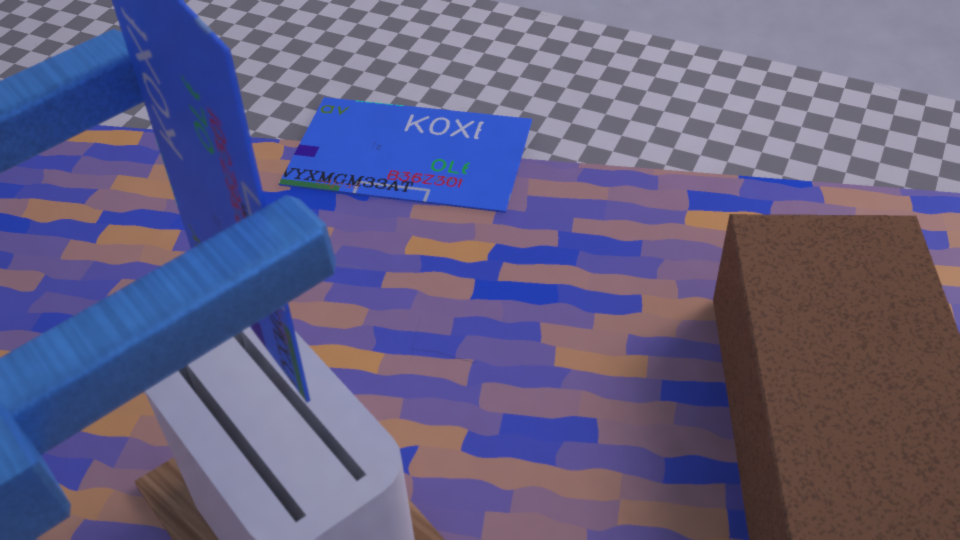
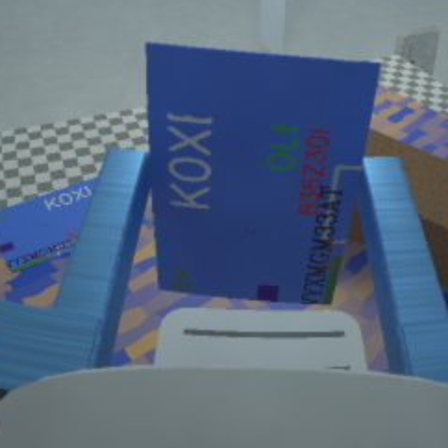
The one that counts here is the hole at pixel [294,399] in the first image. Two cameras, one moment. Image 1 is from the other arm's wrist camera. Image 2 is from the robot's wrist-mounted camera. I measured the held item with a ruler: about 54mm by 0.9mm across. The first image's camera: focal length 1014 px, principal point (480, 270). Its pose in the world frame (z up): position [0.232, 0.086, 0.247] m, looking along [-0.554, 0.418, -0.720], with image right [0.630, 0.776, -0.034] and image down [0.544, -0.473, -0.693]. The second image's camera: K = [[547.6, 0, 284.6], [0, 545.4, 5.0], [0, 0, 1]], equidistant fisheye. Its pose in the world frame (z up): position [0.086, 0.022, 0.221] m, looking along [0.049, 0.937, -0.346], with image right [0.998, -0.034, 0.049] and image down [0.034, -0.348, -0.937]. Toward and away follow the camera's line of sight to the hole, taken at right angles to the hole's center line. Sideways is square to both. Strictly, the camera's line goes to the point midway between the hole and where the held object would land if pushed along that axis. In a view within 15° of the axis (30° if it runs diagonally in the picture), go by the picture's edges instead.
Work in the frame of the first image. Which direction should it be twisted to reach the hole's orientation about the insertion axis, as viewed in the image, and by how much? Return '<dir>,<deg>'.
counterclockwise,3
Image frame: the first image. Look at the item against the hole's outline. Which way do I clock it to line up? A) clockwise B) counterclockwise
B
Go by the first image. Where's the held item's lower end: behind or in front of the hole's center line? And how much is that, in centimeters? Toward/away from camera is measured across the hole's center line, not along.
0.54 cm behind
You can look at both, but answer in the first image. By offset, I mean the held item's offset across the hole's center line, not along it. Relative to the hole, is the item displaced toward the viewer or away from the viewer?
Away from the viewer
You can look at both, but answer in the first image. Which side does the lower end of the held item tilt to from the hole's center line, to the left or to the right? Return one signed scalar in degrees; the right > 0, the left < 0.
-1
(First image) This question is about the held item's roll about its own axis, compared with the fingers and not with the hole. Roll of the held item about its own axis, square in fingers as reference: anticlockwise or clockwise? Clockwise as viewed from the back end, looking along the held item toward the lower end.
clockwise
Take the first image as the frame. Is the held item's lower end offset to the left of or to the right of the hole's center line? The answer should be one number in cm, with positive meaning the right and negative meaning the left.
-0.51
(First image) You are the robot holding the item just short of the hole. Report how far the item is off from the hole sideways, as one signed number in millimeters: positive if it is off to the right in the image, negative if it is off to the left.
-5.1 mm
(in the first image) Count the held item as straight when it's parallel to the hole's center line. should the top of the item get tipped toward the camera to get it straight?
no
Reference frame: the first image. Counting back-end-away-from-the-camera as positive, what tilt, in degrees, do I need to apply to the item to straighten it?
2 degrees
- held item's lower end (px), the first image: (246, 319)
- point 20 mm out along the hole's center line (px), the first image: (278, 344)
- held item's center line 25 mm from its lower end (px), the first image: (224, 240)
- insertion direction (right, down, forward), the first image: [0.03, 0.69, 0.72]
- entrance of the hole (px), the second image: (264, 334)
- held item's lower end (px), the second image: (244, 299)
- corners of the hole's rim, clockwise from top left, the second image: (183, 328), (344, 330), (345, 336), (183, 334)
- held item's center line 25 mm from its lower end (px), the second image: (248, 245)
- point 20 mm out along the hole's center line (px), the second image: (265, 300)
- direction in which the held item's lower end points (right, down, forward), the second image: [-0.09, 0.94, 0.34]
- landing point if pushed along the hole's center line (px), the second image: (244, 341)
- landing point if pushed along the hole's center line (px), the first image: (267, 388)
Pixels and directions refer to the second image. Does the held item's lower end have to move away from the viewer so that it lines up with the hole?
yes
